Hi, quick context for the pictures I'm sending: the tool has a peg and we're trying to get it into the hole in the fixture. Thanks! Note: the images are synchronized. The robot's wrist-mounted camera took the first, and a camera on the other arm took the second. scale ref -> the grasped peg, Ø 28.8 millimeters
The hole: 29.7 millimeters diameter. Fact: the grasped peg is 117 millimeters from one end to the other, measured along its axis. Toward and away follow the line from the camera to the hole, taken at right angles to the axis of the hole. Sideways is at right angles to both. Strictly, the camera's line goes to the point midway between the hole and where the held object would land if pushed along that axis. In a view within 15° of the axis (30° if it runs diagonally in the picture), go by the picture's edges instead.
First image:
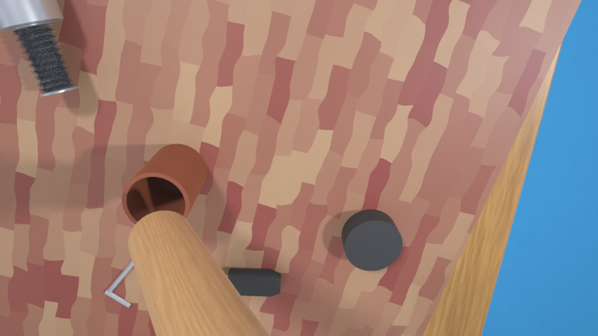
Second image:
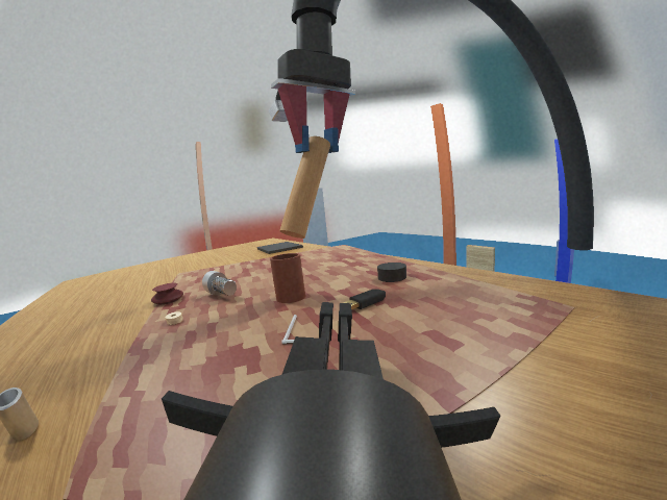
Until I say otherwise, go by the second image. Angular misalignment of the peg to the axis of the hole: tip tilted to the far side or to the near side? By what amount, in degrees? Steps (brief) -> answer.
If it were straight, the peg would be seen about 84° from end-on
It's seen about 100° from end-on
Its tail end leans 100 - 84 = 16° to the far side, so its tip points to the near side
Answer: 16 deg to the near side
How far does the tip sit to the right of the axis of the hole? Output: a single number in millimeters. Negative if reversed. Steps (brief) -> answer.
Tip at (292, 234), hole at (285, 256)
Gap along the axis ≈ 23.5 mm
Pushed straight in, it lands at (295, 255)
Its miss has a component of 10.0 px right
Scale that way ≈ 0.9 px/mm
Offset = 10.0 / 0.9 = 11.1 mm
Answer: 11.1
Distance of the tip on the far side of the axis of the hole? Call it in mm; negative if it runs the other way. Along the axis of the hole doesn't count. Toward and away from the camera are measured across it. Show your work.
The second image: tip at (292, 234), hole at (285, 256)
The first image: tip at (161, 239), hole at (156, 203)
Let g be the gap along the axis, d the offset away from the second image's camera, and s the offset to the right in the second image
s ≈ 11.1 mm
In the second image it looks 22.6 mm out along the axis: 0.98 g + 0.18 d = 22.6
In the first image it looks 12.6 mm out along the axis: 0.51 g - 0.85 d - 0.13 s = 12.6
Solving: g = 23.5 mm, d = -2.4 mm
Answer: -2.4
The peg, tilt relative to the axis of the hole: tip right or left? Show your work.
Tip at (292, 234)
50 mm back along its center line: (304, 192)
If it were straight, that would be at (287, 188)
The difference has a component of 17.0 px right
At about 0.91 px/mm, that's 17.0 / 0.91 = 18.7 mm
Its tail end leans asin(18.7 / 50) = 22° that way, so its tip points left
Answer: Left
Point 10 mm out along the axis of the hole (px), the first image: (149, 212)
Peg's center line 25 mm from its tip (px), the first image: (173, 263)
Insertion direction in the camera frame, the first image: [-0.03, -0.35, 0.94]
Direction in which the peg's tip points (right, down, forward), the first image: [-0.48, -0.25, 0.84]
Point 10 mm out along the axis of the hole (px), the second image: (283, 247)
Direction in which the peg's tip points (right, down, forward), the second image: [-0.23, 0.96, -0.16]
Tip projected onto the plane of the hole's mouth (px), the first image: (174, 216)
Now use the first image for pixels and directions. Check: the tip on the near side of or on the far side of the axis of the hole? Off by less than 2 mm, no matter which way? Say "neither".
neither
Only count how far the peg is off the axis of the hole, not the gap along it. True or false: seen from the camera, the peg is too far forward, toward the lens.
False
